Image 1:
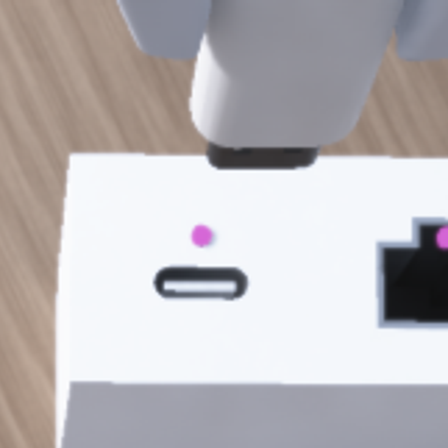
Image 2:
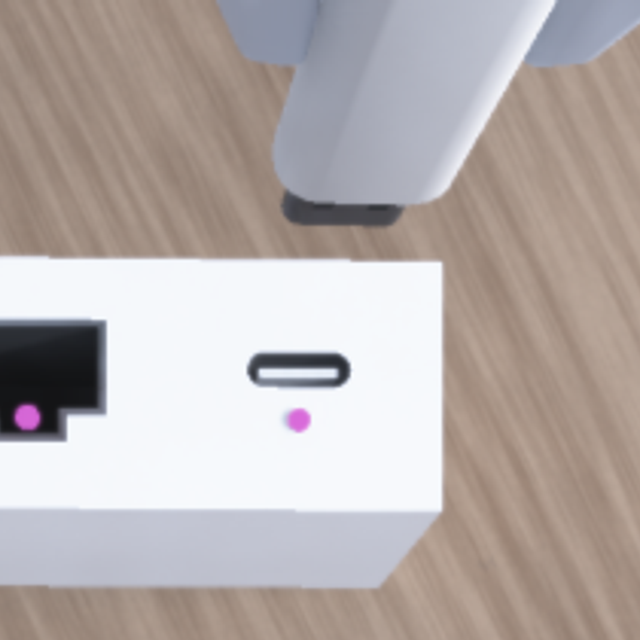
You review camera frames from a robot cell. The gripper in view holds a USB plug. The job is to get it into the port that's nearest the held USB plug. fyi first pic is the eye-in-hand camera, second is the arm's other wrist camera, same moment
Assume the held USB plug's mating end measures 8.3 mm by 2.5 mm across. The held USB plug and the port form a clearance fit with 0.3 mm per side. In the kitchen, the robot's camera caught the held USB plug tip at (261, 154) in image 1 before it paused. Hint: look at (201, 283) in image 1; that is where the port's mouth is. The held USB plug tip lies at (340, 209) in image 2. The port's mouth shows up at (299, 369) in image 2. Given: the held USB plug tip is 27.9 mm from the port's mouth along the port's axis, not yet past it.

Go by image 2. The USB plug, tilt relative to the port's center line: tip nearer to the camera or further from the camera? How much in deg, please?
nearer, 0.9 degrees

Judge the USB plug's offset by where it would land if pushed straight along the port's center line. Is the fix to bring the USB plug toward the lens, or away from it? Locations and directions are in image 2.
Toward the lens, 0.9 mm.

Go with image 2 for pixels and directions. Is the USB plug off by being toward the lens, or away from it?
Away from the lens, 0.9 mm.

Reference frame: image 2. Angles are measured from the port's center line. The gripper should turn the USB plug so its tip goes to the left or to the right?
So the tip goes to the right.

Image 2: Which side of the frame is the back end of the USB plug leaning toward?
Right

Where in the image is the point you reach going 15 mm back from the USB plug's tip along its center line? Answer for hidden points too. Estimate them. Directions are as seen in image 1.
(291, 44)

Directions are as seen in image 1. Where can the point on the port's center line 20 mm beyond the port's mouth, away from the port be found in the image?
(234, 186)

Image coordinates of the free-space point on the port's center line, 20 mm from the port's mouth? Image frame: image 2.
(334, 273)

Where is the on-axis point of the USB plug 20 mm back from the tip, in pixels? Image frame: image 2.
(413, 48)

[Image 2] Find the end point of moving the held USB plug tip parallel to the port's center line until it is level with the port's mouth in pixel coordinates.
(290, 355)

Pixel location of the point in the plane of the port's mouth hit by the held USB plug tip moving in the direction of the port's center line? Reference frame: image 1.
(209, 295)
